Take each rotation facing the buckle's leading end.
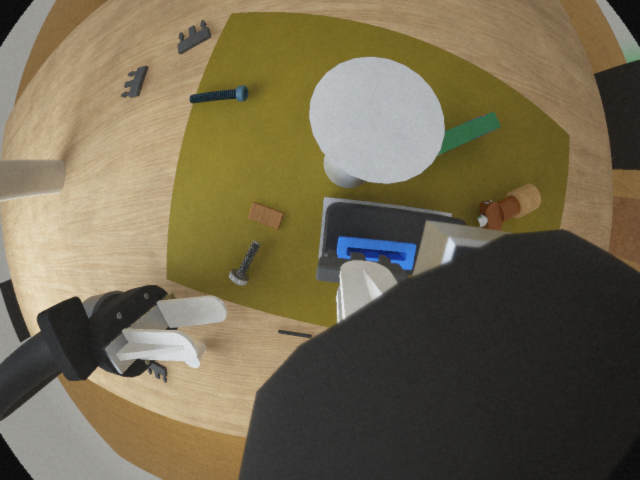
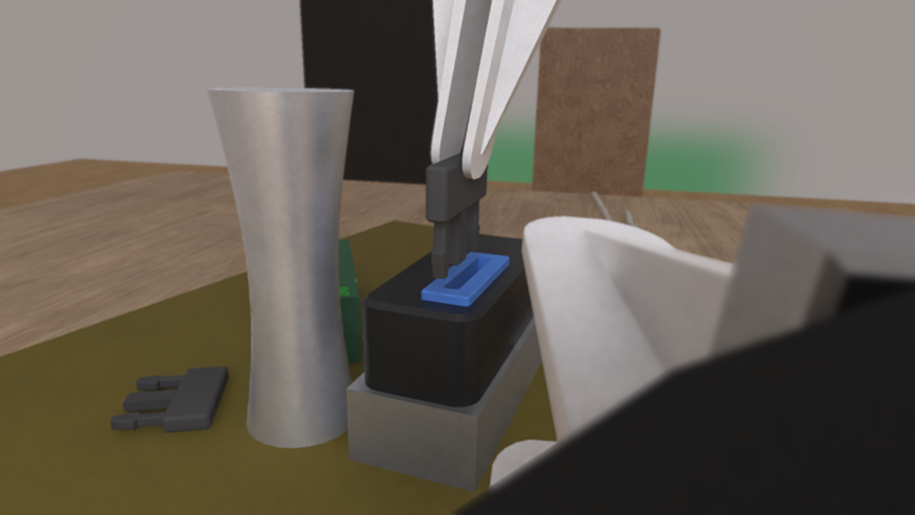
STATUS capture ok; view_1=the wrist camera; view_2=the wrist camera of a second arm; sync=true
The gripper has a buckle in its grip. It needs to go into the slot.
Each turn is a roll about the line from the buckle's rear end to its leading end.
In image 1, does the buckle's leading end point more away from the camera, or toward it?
away
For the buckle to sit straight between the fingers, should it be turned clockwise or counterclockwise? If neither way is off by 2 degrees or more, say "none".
none
